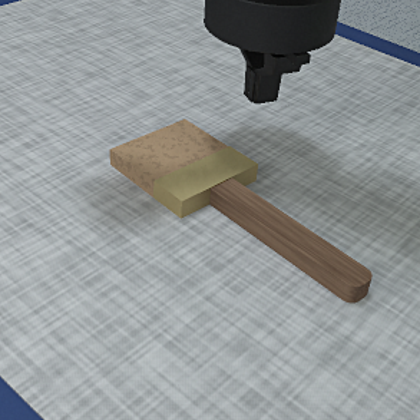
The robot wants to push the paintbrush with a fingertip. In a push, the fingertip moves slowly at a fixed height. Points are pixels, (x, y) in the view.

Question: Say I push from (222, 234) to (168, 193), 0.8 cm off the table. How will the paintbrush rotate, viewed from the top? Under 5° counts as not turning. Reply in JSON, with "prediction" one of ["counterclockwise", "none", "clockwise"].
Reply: {"prediction": "clockwise"}

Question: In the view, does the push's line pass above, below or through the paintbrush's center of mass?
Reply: Below it

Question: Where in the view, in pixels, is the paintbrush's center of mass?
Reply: (216, 187)

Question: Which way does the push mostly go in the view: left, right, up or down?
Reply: left
